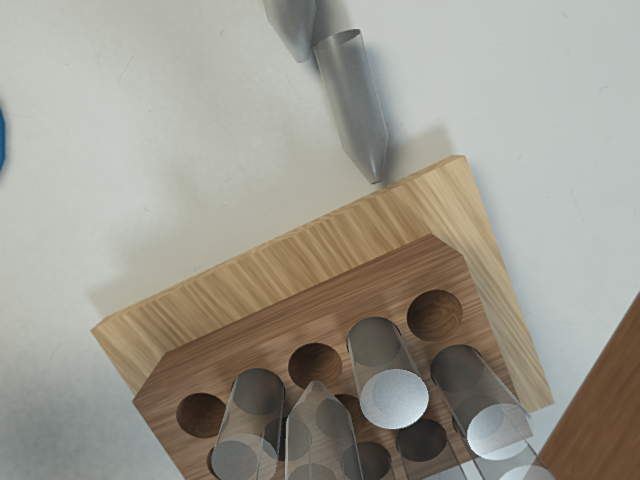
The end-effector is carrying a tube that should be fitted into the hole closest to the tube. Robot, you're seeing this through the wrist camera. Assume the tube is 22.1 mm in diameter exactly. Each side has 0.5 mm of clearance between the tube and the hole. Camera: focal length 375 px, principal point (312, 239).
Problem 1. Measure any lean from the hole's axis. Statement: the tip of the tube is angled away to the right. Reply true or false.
false
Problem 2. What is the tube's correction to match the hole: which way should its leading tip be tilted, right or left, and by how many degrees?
Right, 2 degrees
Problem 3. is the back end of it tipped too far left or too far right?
right
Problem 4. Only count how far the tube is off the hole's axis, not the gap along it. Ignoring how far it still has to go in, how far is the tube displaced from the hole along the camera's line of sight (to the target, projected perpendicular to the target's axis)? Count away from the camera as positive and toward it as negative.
-0.9 mm
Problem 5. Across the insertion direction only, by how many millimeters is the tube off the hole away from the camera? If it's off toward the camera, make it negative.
-0.9 mm
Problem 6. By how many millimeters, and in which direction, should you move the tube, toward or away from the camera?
0.9 mm away from the camera
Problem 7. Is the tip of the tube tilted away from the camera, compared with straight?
No
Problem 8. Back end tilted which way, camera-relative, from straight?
Away from the camera.
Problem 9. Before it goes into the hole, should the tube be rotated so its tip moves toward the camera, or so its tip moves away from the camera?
It should be rotated so its tip moves away from the camera.
